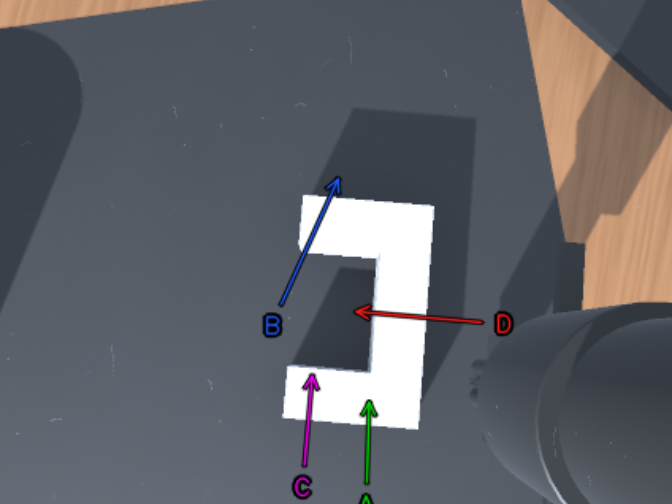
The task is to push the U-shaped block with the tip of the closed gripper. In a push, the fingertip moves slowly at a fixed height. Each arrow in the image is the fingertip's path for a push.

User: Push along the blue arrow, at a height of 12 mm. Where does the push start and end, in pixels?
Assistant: From (281, 304) to (338, 179)

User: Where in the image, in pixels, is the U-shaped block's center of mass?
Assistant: (371, 312)

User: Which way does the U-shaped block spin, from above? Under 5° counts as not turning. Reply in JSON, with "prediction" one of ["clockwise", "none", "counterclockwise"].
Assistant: {"prediction": "clockwise"}
